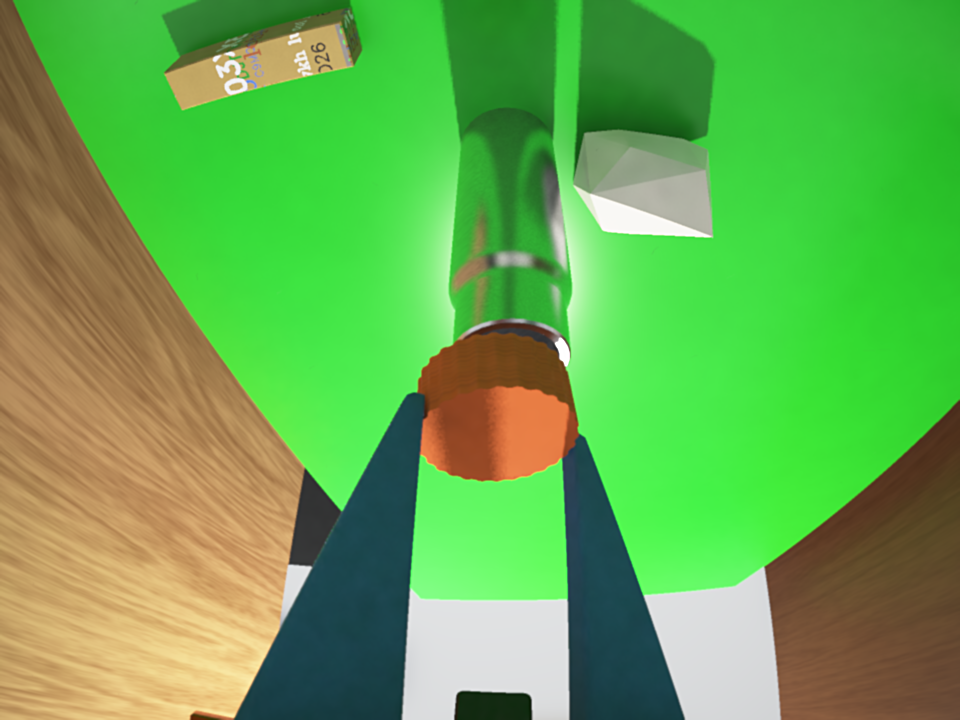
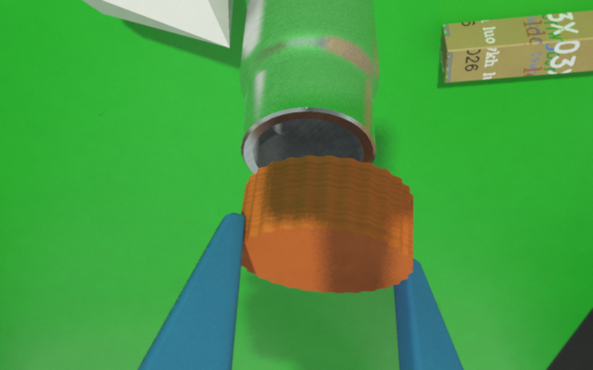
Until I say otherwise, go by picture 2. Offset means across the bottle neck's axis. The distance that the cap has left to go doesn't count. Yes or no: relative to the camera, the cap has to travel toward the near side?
Yes

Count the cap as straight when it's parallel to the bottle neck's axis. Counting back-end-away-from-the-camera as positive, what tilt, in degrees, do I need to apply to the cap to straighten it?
-7.7 degrees

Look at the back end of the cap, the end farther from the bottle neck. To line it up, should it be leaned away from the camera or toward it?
Toward it

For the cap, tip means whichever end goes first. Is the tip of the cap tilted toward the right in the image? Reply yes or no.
yes

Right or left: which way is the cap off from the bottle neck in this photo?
It's off to the right.
